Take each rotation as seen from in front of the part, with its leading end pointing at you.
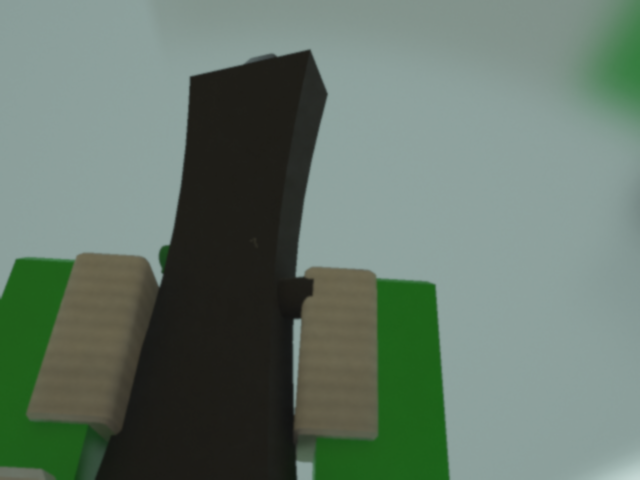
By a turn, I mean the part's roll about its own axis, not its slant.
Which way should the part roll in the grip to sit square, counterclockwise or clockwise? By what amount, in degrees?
Counterclockwise, 20°

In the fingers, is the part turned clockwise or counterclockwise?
Clockwise
